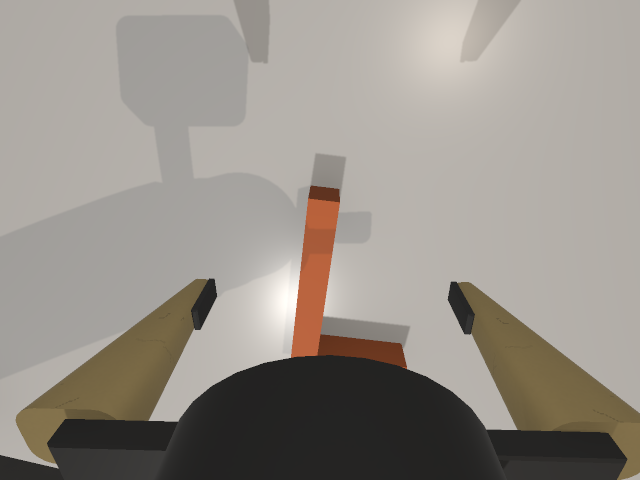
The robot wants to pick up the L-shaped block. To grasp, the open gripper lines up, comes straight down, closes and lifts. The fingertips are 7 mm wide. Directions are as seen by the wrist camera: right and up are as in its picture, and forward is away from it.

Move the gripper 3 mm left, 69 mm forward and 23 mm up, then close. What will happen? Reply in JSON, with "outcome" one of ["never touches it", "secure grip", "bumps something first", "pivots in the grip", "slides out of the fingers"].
{"outcome": "secure grip"}

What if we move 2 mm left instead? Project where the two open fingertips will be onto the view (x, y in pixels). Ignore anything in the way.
[211, 287] and [443, 290]

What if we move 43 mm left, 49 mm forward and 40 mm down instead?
[153, 358] and [318, 361]
